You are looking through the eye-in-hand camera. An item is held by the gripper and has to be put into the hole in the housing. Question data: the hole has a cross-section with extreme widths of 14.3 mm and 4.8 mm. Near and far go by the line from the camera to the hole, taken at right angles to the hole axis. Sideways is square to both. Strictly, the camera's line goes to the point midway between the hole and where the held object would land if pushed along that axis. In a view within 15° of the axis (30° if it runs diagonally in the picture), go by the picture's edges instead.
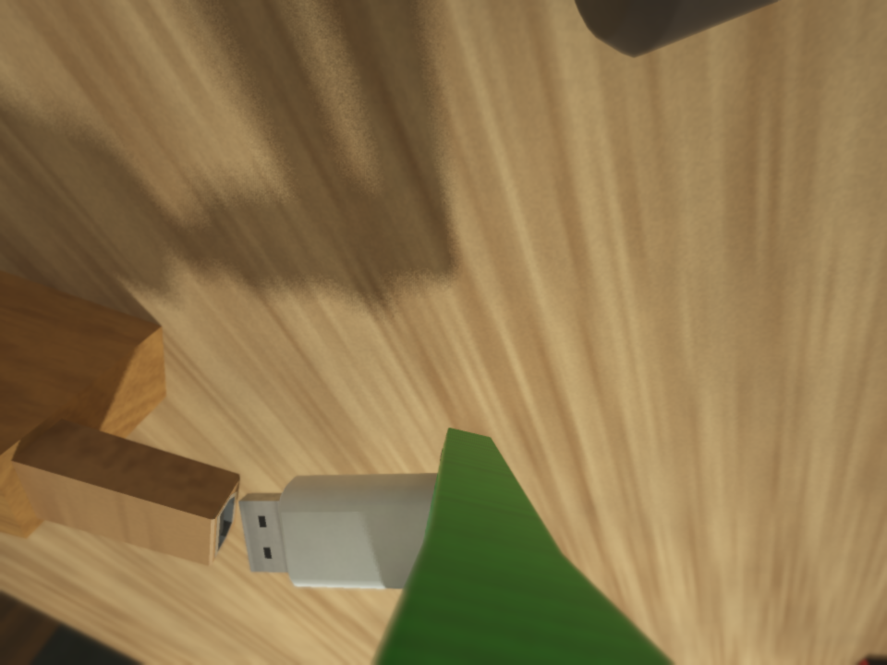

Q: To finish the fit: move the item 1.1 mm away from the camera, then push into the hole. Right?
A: No. That move goes the wrong way. Tilt the item's rear end 12° down in the image and 26° away from the camera, pivoting on its tip. Twist it 26° counterclockwise, as seen from its rear end. Shift the item 1.1 mm toward the camera. Then guide it straight in.
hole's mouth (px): [226, 521]
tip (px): [251, 529]
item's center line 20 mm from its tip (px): [352, 529]
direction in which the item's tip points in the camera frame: [-0.99, 0.07, 0.15]
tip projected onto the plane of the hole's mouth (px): [227, 522]
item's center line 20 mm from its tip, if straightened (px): [353, 559]
